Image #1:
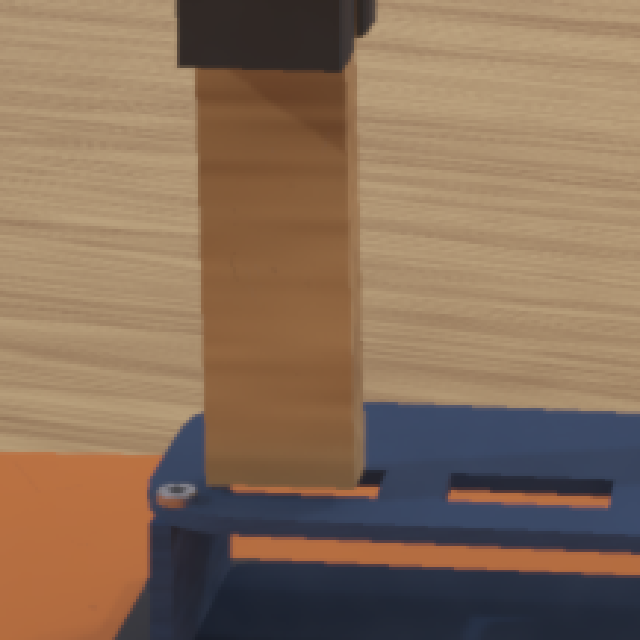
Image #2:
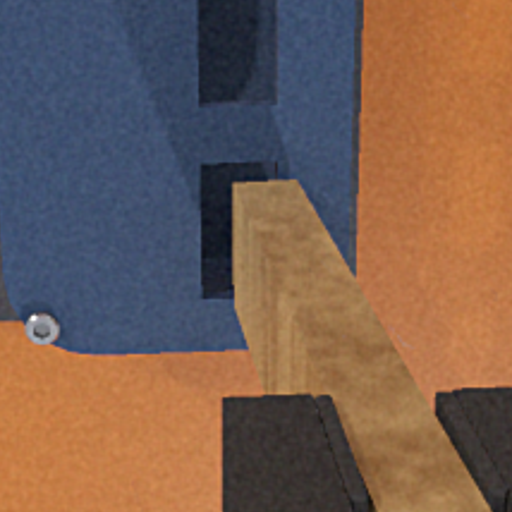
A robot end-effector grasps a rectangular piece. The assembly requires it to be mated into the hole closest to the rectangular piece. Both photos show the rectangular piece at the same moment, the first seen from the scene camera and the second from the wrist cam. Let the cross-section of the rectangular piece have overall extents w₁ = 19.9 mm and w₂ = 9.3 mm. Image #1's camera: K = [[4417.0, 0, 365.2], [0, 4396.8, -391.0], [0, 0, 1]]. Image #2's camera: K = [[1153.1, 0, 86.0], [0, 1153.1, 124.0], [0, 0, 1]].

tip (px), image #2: (264, 243)
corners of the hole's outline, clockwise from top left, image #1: (225, 463), (387, 470), (375, 497), (210, 490)
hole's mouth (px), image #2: (239, 231)
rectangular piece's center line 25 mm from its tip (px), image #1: (281, 295)

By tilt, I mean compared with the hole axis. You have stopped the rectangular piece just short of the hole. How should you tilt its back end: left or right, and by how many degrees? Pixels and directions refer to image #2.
Left, 2°

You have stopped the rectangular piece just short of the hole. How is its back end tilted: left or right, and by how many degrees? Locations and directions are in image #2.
Right, 2°
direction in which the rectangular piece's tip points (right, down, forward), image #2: [-0.04, -0.32, 0.95]
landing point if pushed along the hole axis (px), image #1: (285, 487)
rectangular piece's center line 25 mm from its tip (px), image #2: (300, 323)
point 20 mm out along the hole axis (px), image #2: (256, 290)

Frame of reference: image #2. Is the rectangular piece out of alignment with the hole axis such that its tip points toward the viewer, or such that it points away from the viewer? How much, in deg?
1° toward

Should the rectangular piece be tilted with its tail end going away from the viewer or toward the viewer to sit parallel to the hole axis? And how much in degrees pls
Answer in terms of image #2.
1° toward
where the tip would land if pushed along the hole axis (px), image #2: (263, 238)
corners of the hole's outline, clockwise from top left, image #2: (199, 164), (278, 160), (277, 296), (201, 299)
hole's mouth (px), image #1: (299, 479)
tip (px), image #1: (285, 475)
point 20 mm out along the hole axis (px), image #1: (299, 335)

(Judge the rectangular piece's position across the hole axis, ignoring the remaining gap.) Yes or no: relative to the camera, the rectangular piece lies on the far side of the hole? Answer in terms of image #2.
Yes

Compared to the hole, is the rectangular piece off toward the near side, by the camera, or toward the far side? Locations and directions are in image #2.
Toward the far side, 2.3 mm.

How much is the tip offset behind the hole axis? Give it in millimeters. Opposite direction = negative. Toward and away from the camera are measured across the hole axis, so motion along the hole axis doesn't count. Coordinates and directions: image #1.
-3.3

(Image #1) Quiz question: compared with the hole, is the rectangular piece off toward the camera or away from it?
Toward it

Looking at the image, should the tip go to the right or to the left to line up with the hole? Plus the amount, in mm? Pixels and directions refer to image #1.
1.9 mm right
